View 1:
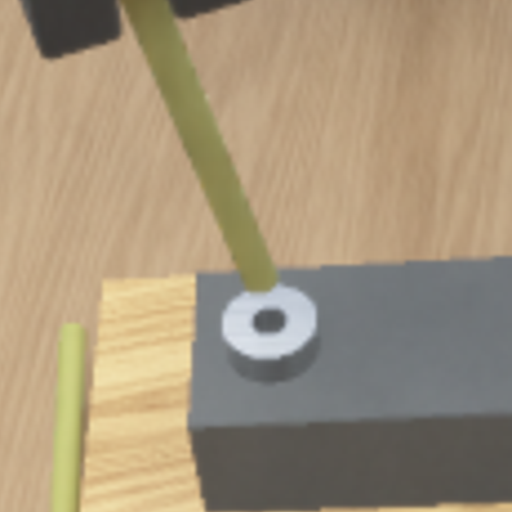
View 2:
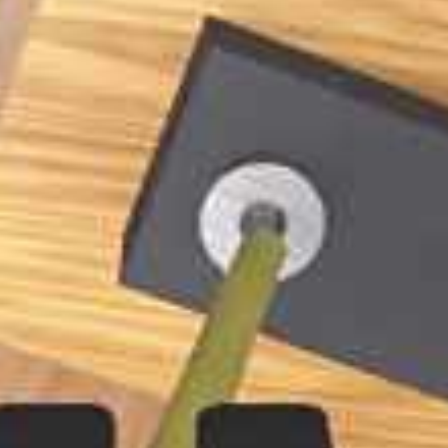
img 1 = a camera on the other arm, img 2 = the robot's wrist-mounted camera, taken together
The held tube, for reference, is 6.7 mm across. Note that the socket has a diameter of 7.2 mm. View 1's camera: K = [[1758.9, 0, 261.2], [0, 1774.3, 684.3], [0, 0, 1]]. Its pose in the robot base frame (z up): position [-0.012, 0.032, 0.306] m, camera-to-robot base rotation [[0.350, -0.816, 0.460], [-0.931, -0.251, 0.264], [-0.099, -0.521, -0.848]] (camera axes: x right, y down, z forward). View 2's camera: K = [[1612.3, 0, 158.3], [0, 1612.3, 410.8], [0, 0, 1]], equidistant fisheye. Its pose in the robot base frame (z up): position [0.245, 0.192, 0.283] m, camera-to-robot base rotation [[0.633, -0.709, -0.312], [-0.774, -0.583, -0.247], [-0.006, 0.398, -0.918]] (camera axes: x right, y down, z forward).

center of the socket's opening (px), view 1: [269, 321]
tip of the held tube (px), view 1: [261, 280]
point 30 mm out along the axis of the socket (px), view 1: [253, 203]
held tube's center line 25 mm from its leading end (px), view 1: [223, 190]
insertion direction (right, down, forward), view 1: [0.10, 0.52, 0.85]
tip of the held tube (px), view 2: [262, 250]
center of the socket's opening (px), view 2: [262, 223]
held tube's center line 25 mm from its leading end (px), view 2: [236, 316]
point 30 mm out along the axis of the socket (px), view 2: [275, 290]
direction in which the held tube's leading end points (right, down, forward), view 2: [0.19, -0.43, 0.88]
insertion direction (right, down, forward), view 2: [0.01, -0.40, 0.92]
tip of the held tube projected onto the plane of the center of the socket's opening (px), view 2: [258, 226]
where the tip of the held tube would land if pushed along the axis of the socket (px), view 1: [267, 323]
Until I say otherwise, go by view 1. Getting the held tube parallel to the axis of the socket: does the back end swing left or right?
right
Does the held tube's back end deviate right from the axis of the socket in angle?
no
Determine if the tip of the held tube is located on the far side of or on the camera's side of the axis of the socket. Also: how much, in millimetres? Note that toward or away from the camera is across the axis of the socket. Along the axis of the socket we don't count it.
0.5 mm to the camera's side
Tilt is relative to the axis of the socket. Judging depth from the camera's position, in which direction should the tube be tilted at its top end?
Away from the camera's position
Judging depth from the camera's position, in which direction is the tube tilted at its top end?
Toward the camera's position
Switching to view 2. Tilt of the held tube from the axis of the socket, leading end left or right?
right
